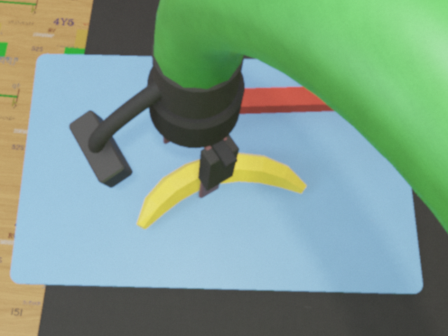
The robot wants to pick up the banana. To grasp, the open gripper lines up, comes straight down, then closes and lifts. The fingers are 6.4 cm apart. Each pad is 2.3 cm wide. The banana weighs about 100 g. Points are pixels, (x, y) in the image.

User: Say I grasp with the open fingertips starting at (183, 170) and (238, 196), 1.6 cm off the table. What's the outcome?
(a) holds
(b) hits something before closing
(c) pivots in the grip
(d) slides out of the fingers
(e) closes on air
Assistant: b
